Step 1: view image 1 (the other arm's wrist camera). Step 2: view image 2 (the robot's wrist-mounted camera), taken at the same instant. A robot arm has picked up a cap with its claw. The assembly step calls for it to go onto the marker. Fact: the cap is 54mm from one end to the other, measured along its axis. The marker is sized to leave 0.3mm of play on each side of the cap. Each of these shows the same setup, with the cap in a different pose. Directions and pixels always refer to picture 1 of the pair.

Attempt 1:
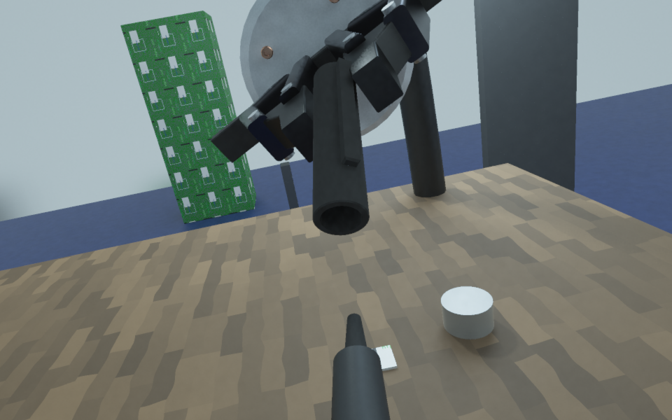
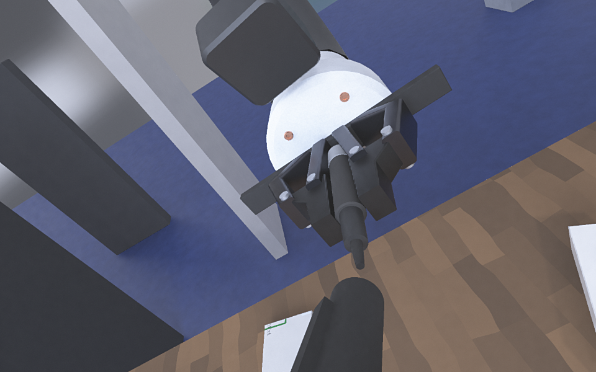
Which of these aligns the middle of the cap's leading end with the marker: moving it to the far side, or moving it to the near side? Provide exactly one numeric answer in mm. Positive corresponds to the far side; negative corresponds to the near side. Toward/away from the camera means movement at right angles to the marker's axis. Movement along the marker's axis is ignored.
9.6

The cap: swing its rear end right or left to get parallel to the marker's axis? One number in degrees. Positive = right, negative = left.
0

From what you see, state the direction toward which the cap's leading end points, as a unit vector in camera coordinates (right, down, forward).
[0.02, 0.77, -0.64]

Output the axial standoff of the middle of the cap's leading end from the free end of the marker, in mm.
21.7 mm

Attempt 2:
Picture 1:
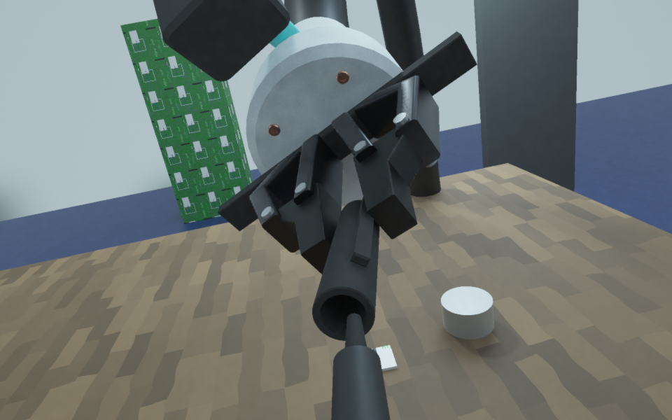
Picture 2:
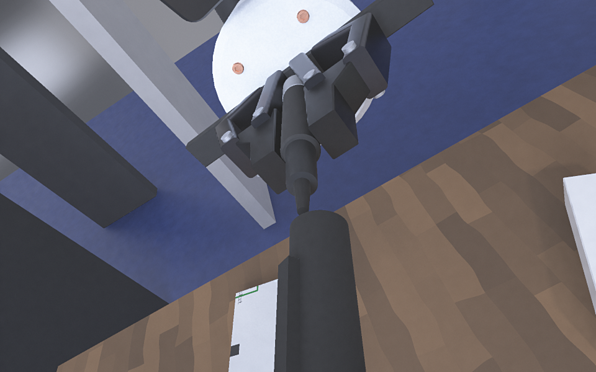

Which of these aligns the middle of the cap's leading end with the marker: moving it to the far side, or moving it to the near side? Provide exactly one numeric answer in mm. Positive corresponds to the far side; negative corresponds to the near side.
-2.9

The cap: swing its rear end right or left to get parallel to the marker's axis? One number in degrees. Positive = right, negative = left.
-7

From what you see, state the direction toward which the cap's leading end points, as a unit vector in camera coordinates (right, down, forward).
[-0.12, 0.33, -0.93]

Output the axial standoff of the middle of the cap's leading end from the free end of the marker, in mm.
4.3 mm

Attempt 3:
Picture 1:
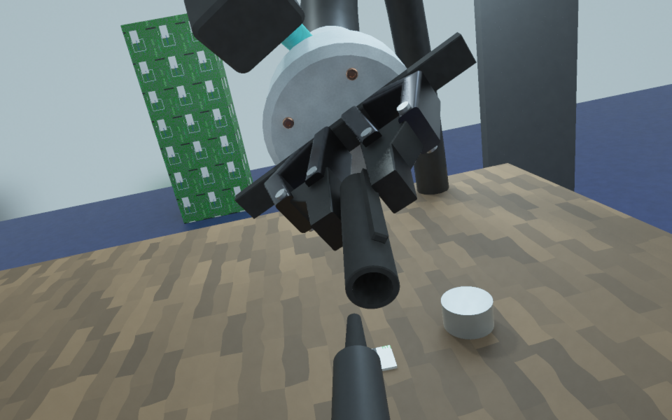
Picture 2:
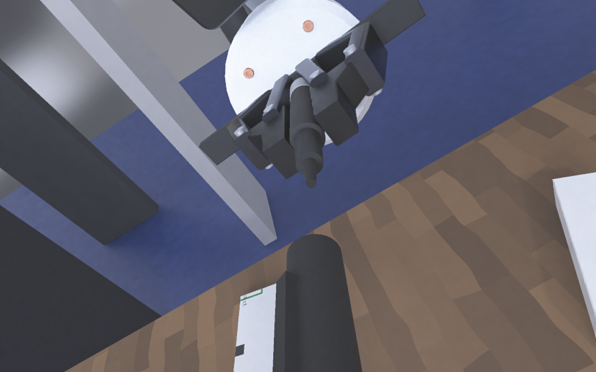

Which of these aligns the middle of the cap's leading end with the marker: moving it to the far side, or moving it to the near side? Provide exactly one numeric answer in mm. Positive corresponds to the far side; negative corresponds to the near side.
-7.4

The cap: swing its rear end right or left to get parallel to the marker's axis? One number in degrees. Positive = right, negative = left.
1

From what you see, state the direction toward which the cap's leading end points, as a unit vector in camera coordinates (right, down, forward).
[0.01, 0.46, -0.89]

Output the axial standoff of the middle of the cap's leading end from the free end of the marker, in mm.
17.6 mm
